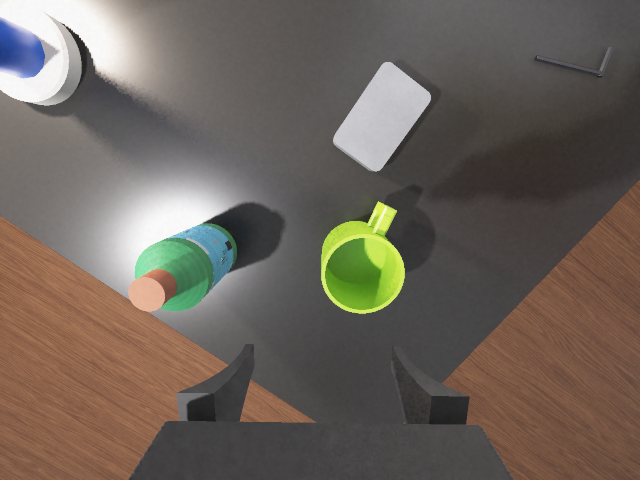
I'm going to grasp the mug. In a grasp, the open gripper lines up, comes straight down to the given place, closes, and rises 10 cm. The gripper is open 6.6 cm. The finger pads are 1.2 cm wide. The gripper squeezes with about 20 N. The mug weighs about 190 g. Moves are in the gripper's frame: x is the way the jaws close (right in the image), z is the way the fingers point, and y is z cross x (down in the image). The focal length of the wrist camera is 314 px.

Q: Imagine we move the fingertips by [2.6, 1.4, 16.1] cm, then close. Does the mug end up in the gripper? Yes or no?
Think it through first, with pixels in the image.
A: Open fingertips: [315, 274] and [382, 274]
Their height above the table: 6.1 cm
Way in: clear.
The fingers overlap it by 1.5 cm from their tips.
Width at the pads: 0.6 cm
Once gripped, the pads press on it about 5° from head-on.
Weight: about 190 g
Center of mass: [360, 256], 4.1 cm horizontally from the middle of where it's gripped
The pads can hold that.
Answer: Yes

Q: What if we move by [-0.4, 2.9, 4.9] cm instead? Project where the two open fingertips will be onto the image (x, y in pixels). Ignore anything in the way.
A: [265, 351] and [366, 352]

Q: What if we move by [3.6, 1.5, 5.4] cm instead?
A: [327, 328] and [428, 329]

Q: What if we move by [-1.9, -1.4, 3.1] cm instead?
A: [230, 301] and [346, 302]

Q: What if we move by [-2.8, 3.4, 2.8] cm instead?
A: [219, 378] and [331, 379]

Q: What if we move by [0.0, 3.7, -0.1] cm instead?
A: [256, 420] and [387, 421]

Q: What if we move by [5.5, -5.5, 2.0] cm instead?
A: [365, 236] and [497, 236]

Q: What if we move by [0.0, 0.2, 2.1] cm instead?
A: [262, 335] and [383, 336]
